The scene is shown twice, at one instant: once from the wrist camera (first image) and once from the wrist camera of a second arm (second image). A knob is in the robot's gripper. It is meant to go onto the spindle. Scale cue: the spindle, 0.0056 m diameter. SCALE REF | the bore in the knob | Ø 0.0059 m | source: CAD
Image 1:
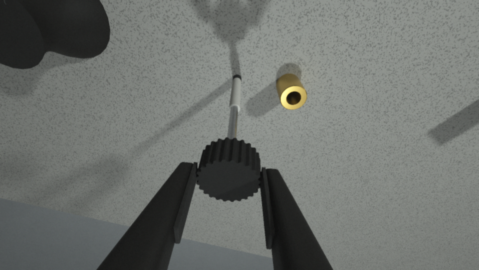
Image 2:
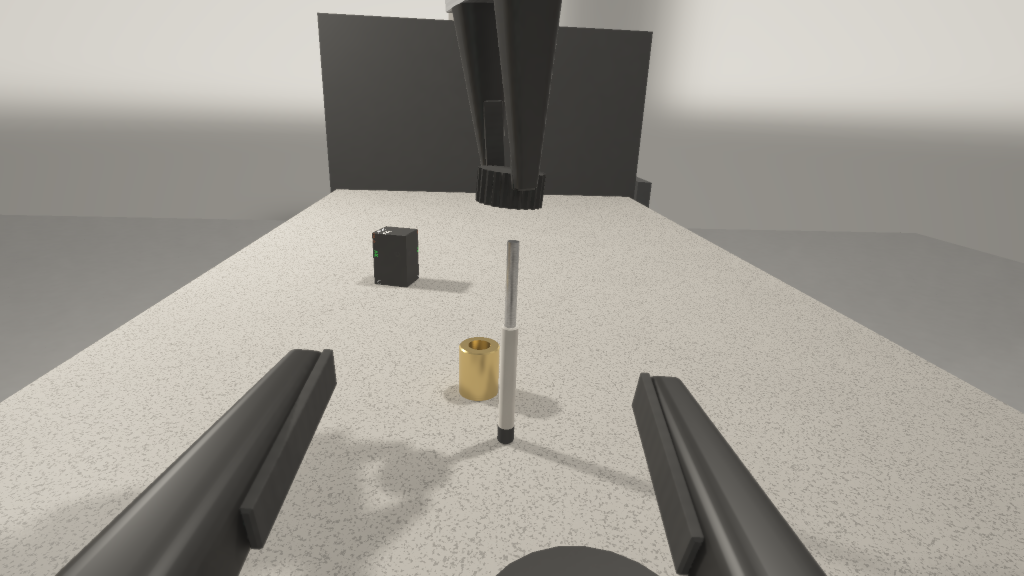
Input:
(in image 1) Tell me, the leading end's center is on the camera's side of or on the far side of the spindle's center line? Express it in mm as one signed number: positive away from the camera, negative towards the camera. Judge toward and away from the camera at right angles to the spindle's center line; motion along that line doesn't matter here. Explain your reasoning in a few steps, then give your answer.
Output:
Image 1: leading end at [230, 159], spindle at [231, 143]
Image 2: leading end at [508, 203], spindle at [513, 241]
Let g be the gap along the axis, d the offset away from image 1's camera, and s the offset to the right in image 1
s ≈ 0.6 mm
In image 1 it looks 8.3 mm out along the axis: 0.61 g + 0.79 d = 8.3
In image 2 it looks 16.6 mm out along the axis: 0.97 g + 0.09 d + 0.22 s = 16.6
Solving: g = 17.2 mm, d = -2.8 mm
=> -2.8
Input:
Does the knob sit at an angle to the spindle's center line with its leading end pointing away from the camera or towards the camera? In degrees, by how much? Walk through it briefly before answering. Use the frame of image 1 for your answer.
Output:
If it were straight, the knob would be seen about 42° from end-on
It's seen about 46° from end-on
Its rear end leans 46 - 42 = 4° away from the camera, so its leading end points towards the camera
=> 4° towards
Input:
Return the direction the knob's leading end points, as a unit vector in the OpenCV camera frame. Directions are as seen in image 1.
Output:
[0.05, -0.63, 0.78]
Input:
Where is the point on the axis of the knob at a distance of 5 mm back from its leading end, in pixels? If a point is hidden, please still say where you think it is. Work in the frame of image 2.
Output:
[509, 191]
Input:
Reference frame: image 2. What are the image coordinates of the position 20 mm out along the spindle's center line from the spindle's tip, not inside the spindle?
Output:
[515, 197]
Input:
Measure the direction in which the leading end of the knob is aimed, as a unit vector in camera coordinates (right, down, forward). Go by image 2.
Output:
[-0.11, 0.94, 0.32]
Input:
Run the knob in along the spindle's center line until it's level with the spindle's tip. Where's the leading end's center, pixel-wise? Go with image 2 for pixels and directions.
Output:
[507, 241]
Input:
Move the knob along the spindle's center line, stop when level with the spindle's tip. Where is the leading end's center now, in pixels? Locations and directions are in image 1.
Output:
[232, 139]
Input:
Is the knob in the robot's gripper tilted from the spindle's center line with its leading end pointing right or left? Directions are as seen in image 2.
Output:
left
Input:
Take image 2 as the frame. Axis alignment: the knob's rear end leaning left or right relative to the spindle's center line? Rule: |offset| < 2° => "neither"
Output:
right
